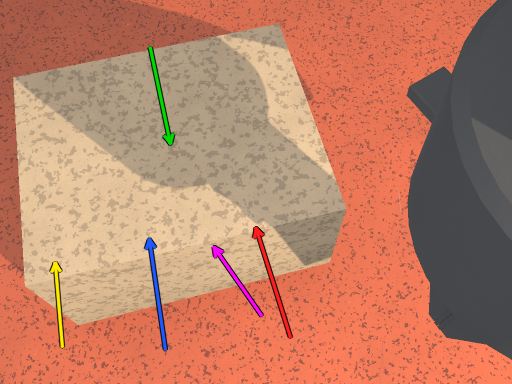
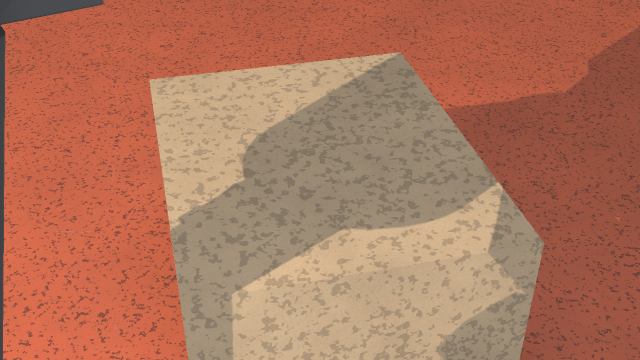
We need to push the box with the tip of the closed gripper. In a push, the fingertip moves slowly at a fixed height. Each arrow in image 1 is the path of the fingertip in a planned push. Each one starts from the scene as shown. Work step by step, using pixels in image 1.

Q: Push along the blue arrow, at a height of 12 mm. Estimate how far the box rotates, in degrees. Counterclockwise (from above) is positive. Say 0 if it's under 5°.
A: Center of mass: [178, 174]
Path: [165, 349] to [149, 239]
Looking along the push, its line passes 27 mm left of the center of mass.
Pushing on the left turns it clockwise.
Answer: -21

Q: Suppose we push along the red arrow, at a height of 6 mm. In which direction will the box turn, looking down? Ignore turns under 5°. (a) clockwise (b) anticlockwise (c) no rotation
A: Center of mass: [178, 174]
Path: [290, 336] to [256, 228]
Looking along the push, its line passes 38 mm right of the center of mass.
Pushing on the right turns it counterclockwise.
Answer: b
